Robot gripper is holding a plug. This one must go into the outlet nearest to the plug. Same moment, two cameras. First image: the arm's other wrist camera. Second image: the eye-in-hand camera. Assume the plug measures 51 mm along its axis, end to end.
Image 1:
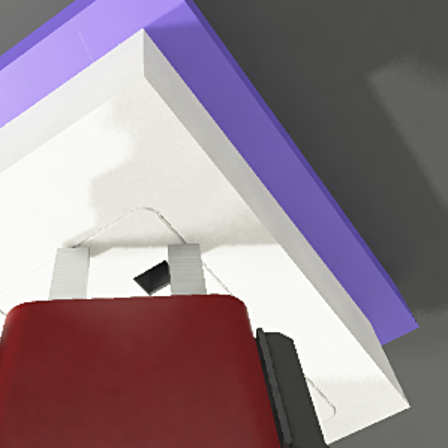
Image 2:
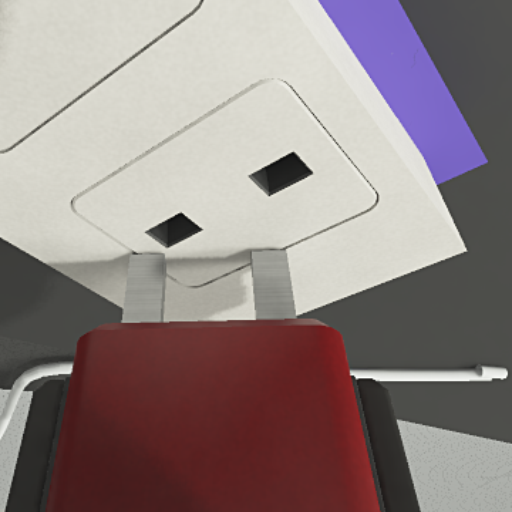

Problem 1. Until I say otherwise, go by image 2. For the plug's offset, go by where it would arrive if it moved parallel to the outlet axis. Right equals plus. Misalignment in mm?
-3.2 mm
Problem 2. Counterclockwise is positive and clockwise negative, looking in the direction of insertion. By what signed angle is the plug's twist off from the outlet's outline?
-36°
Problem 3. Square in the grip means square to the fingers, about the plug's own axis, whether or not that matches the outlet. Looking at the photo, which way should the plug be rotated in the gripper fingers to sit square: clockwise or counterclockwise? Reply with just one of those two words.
clockwise
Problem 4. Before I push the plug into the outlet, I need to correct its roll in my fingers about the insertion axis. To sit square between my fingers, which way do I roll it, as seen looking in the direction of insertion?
Clockwise
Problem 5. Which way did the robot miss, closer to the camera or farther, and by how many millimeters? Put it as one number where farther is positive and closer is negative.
+13.9 mm
